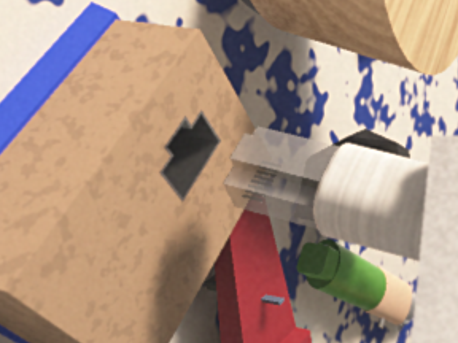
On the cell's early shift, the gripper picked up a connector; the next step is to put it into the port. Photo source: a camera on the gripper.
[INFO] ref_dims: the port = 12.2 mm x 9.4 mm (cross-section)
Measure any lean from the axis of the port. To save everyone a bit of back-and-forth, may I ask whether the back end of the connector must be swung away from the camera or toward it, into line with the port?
Toward
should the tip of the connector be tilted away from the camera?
yes
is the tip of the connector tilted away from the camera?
no
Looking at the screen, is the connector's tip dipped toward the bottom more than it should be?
No
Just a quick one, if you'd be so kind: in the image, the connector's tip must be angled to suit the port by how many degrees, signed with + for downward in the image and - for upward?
+4°
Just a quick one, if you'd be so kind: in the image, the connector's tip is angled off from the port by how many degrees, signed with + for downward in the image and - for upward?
-4°
